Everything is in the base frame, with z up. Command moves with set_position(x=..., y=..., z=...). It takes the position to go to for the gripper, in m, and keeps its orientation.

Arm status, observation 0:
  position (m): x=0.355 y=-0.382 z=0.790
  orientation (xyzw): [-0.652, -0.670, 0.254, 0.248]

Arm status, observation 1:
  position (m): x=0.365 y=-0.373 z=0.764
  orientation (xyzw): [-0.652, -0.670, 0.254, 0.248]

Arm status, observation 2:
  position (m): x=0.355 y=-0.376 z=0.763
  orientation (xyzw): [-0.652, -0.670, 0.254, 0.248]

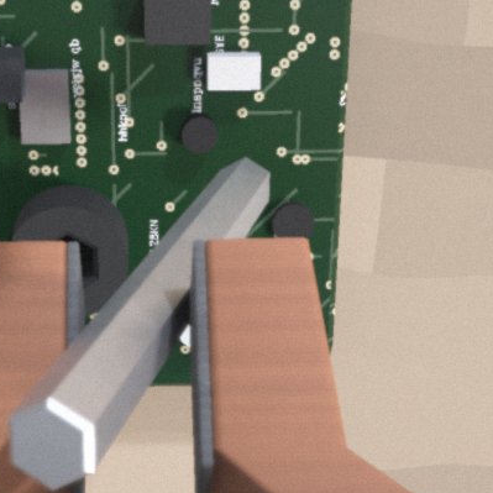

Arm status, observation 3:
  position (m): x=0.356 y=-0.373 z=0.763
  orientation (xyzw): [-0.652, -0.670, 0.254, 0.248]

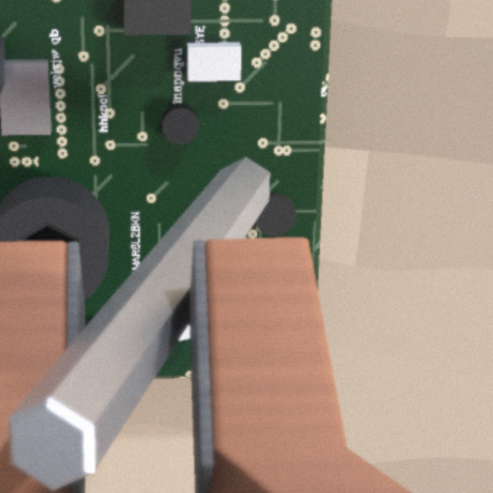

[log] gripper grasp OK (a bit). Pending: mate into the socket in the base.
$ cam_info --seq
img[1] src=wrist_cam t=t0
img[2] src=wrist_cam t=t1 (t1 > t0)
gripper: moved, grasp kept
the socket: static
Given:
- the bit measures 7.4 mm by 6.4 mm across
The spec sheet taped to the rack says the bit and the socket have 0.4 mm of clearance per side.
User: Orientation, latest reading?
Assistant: [-0.652, -0.670, 0.254, 0.248]

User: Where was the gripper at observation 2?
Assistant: x=0.355 y=-0.376 z=0.763
